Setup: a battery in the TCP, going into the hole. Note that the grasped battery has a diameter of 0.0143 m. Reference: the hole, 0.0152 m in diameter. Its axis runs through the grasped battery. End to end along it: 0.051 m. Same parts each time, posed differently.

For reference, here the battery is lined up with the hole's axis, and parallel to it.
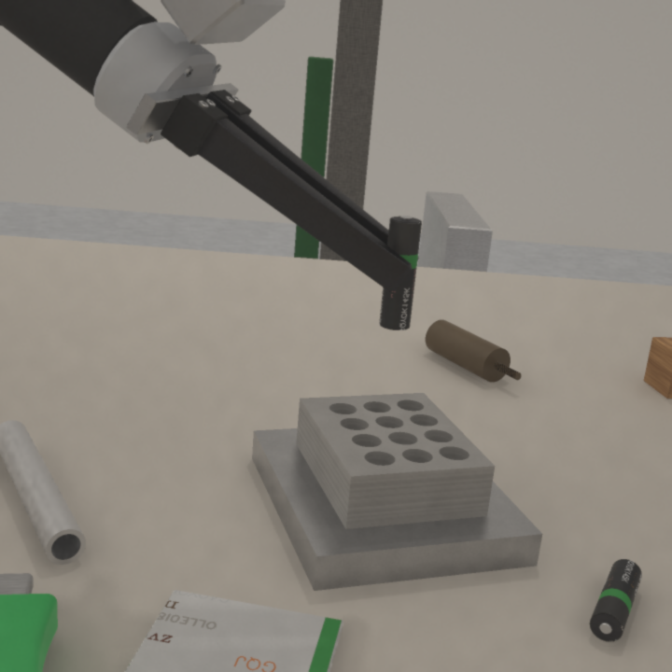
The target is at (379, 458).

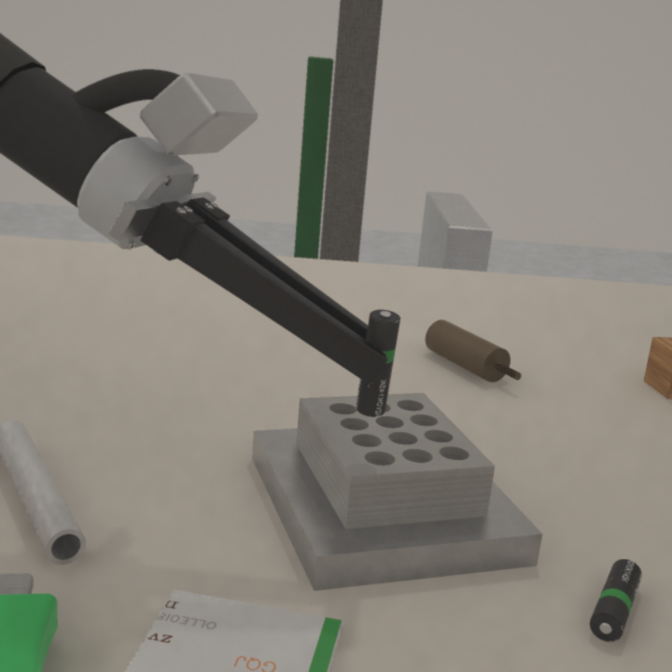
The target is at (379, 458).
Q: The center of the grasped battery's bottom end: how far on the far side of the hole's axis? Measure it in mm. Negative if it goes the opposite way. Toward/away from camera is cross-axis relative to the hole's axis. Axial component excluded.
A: 0.8

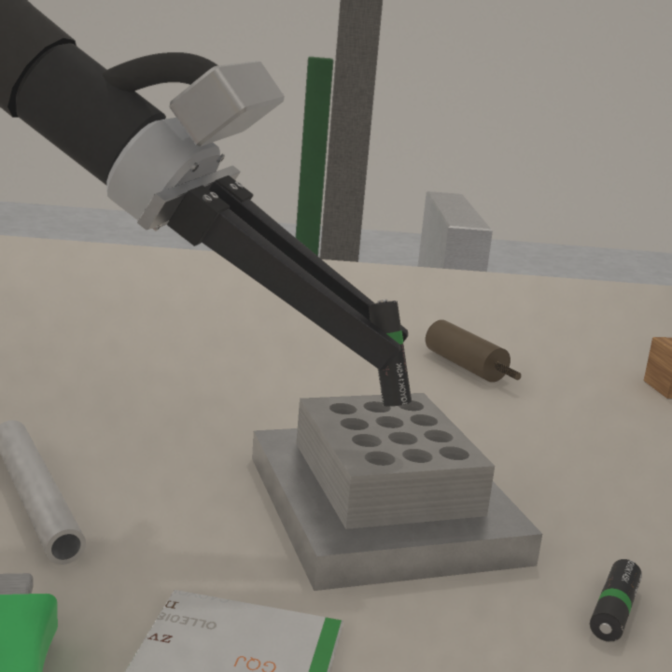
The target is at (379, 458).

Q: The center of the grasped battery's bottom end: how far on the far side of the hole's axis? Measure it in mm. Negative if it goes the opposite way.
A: 11.4

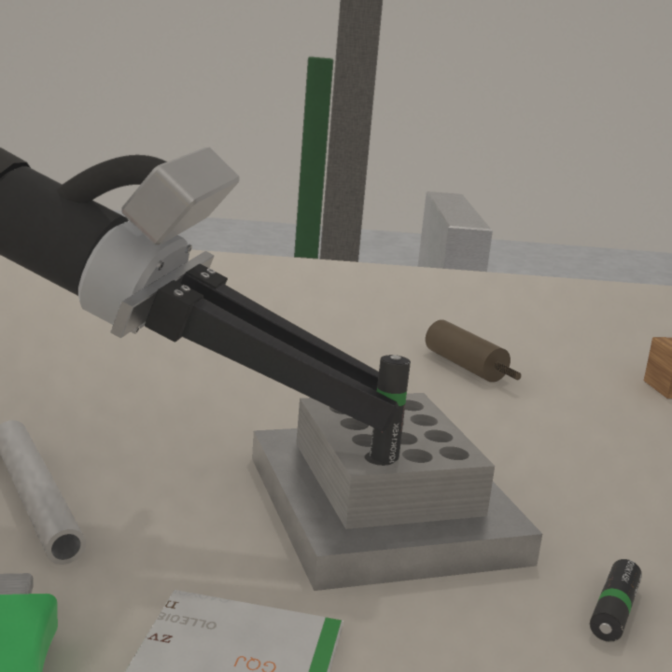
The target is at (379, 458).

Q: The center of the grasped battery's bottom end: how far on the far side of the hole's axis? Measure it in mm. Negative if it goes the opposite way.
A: -0.5

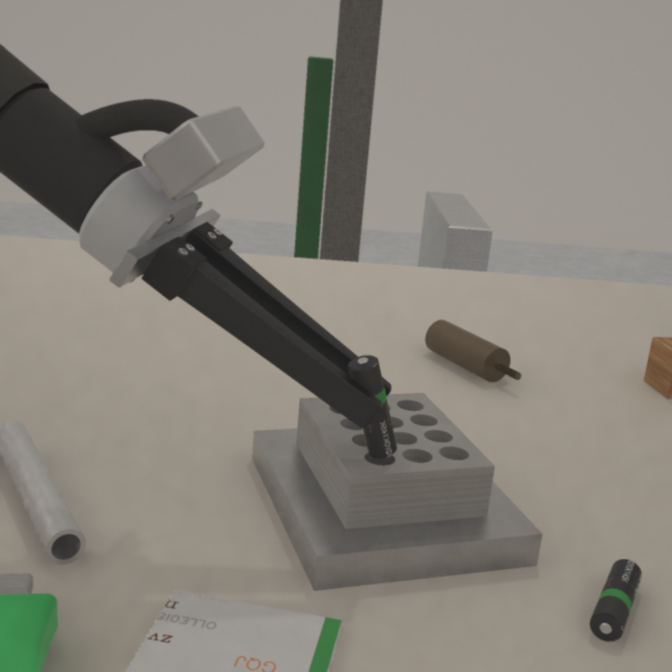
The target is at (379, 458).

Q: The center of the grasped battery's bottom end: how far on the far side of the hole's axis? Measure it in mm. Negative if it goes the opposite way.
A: 1.7

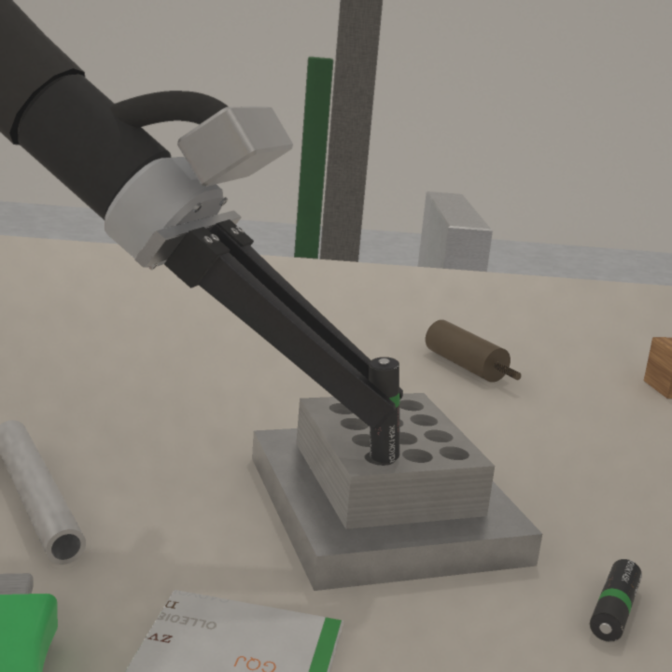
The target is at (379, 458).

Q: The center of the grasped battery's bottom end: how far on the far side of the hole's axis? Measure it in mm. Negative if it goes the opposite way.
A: -0.7

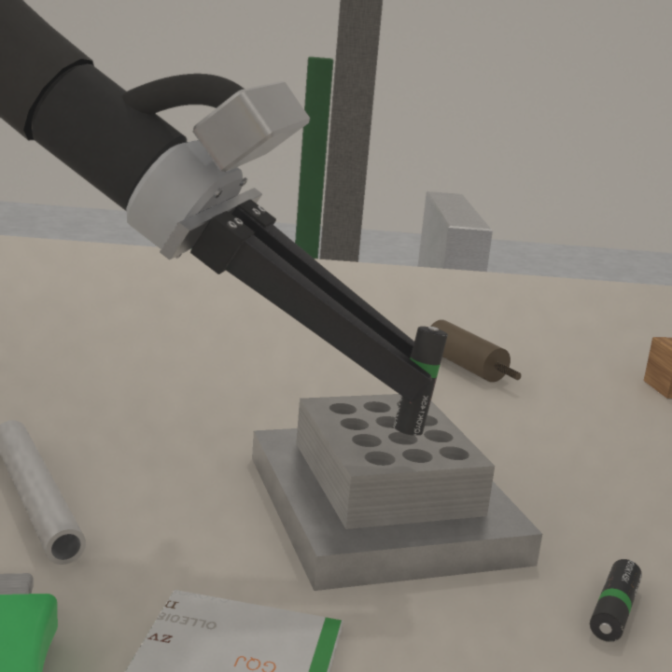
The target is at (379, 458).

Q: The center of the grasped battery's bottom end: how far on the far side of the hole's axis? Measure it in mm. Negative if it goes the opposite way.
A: -2.3

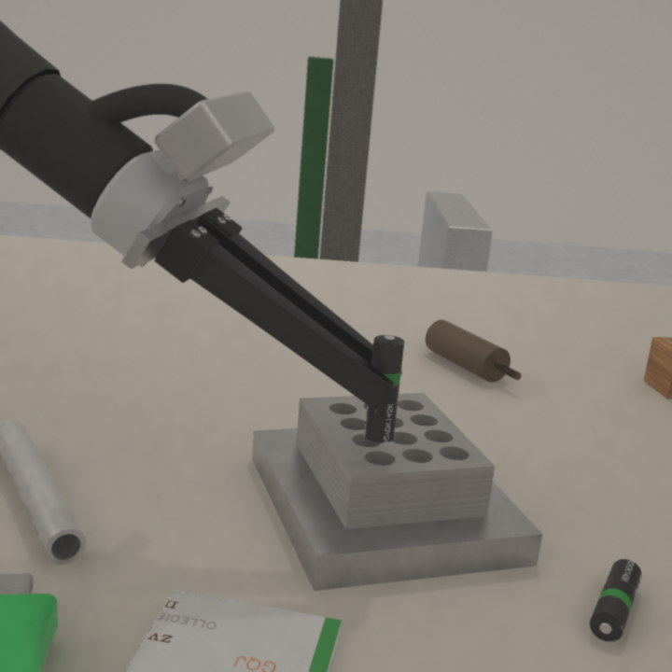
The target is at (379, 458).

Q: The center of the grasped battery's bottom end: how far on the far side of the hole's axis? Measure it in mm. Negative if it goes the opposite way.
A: 0.3
